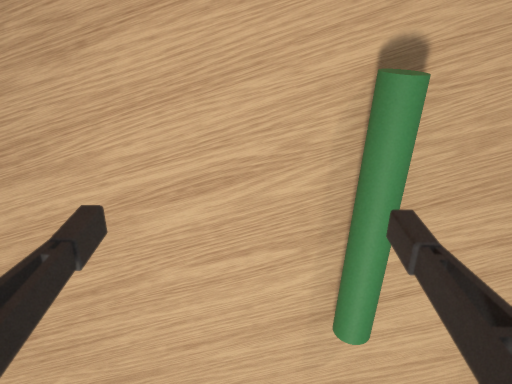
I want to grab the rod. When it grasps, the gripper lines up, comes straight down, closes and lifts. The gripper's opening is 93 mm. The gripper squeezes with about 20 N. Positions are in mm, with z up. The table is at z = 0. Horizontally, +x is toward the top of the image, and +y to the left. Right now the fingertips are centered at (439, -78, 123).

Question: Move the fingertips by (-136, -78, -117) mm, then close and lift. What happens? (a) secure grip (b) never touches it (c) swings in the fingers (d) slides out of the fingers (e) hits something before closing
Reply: a

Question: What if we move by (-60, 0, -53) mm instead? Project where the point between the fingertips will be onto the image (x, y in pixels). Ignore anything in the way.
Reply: (250, 275)

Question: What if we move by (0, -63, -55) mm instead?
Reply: (386, 164)
